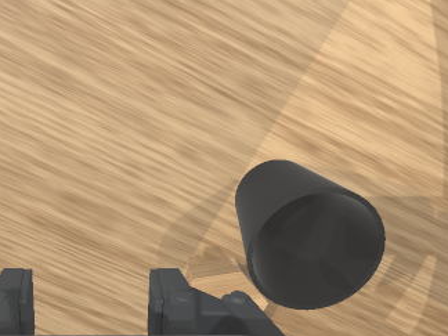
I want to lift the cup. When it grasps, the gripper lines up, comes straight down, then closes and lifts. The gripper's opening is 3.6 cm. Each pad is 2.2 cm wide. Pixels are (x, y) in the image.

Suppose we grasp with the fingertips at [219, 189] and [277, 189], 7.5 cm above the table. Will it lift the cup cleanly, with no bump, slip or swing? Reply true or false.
false
